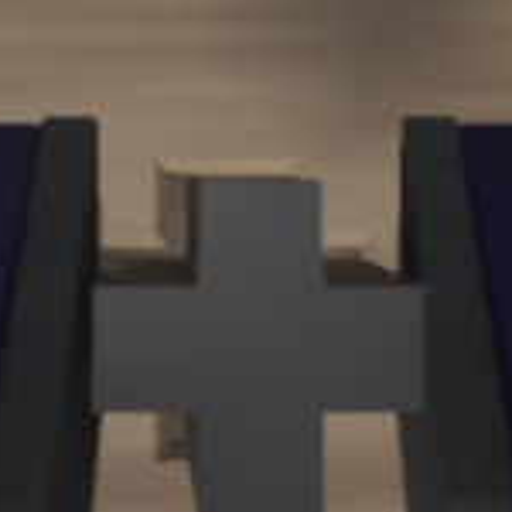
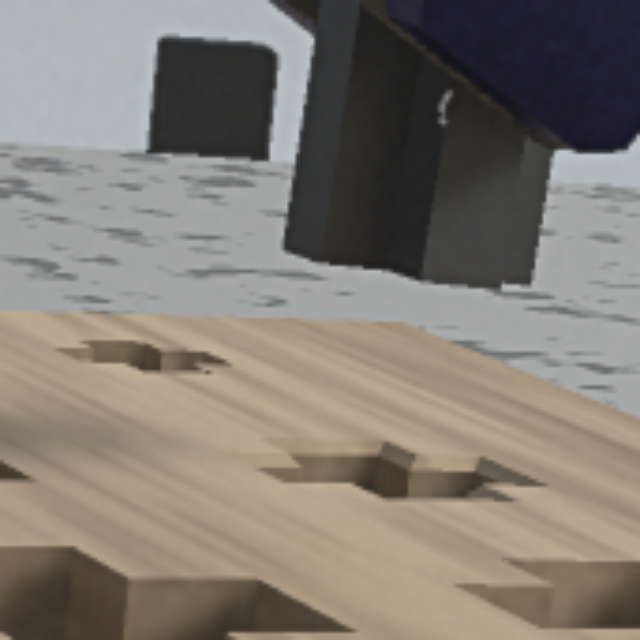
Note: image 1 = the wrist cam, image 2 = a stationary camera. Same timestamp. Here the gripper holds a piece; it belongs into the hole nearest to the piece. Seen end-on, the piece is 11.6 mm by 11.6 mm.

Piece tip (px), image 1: (233, 306)
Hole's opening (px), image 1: (229, 307)
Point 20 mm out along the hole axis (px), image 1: (234, 304)
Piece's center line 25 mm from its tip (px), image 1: (259, 347)
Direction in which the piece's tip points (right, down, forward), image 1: [-0.04, 0.11, 0.99]
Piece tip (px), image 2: (406, 268)
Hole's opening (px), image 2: (384, 468)
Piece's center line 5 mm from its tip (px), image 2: (423, 166)
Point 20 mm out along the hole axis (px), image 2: (430, 63)
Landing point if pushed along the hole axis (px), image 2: (384, 468)
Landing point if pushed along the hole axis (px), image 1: (230, 307)

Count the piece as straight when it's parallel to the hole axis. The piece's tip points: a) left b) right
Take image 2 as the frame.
a

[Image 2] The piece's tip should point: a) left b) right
b

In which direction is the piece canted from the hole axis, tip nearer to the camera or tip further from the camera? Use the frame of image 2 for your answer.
Nearer

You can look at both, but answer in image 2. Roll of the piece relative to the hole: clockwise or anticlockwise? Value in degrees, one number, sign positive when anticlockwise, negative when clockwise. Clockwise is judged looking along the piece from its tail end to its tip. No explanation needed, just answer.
-1
